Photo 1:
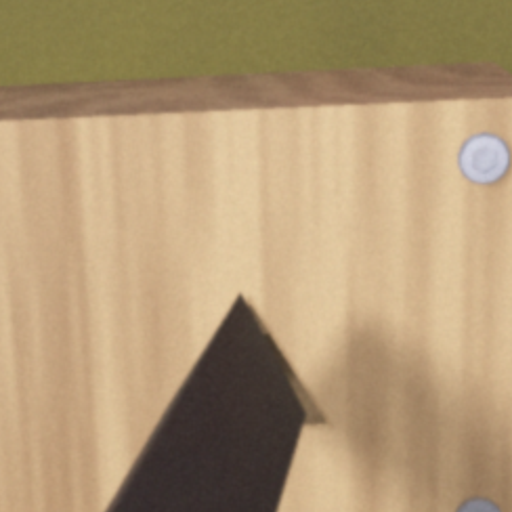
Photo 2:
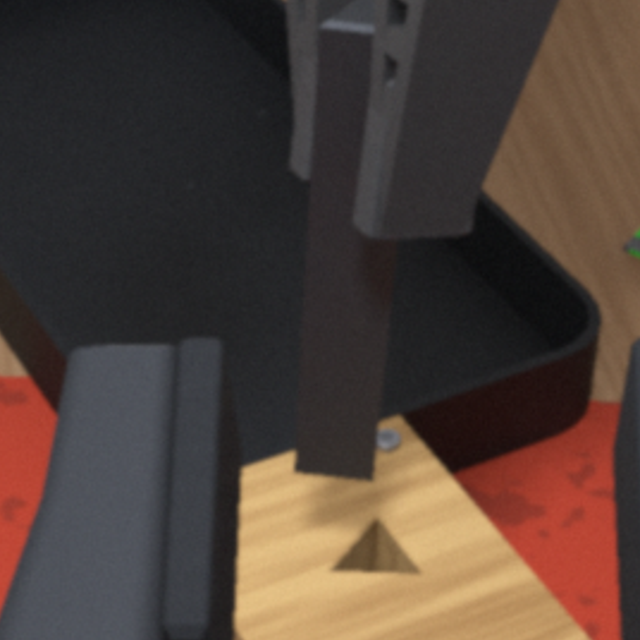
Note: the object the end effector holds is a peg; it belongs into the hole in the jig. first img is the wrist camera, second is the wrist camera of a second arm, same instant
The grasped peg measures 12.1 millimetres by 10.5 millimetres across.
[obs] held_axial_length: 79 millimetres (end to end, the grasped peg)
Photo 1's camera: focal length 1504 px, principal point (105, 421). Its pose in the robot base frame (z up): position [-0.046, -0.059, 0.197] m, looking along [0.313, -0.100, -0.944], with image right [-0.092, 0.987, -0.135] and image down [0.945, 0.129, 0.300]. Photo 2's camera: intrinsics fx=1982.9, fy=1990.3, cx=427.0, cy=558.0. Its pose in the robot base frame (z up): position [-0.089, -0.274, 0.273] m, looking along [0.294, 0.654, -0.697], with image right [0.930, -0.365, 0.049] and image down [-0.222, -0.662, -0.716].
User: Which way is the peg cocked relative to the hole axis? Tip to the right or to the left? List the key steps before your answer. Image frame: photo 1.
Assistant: Tip at (239, 368)
30 mm back along its center line: (181, 487)
If it were straight, that would be at (216, 486)
The difference has a component of 34.9 px to the left
At about 14.73 px/mm, that's 34.9 / 14.73 = 2.4 mm
Its tail end leans asin(2.4 / 30) = 5° that way, so its tip points to the right
Answer: Right
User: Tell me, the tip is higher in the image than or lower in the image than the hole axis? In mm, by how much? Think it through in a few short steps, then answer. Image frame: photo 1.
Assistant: Tip at (239, 368), hole at (253, 386)
Gap along the axis ≈ 22.3 mm
Pushed straight in, it lands at (250, 309)
Its miss has a component of 76.9 px toward the top of the picture
Scale that way ≈ 9.55 px/mm
Offset = 76.9 / 9.55 = 8.1 mm
Answer: Higher, 8.1 mm
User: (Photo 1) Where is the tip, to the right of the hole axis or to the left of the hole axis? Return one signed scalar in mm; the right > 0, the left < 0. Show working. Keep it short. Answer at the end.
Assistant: Tip at (239, 368), hole at (253, 386)
Gap along the axis ≈ 22.3 mm
Pushed straight in, it lands at (250, 309)
Its miss has a component of 5.0 px to the left
Scale that way ≈ 9.91 px/mm
Offset = 5.0 / 9.91 = 0.5 mm
Answer: -0.5
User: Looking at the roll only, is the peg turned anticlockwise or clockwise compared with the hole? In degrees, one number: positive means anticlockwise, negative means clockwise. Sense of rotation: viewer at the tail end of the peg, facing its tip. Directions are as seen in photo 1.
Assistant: -4
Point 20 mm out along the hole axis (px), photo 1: (243, 448)
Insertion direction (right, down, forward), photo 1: [0.13, -0.30, 0.94]
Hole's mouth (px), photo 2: (376, 552)
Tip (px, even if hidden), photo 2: (335, 464)
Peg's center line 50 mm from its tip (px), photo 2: (356, 202)
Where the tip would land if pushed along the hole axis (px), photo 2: (333, 568)
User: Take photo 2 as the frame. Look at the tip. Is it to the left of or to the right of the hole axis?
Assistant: Left
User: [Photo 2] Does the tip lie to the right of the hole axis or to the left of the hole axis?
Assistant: Left
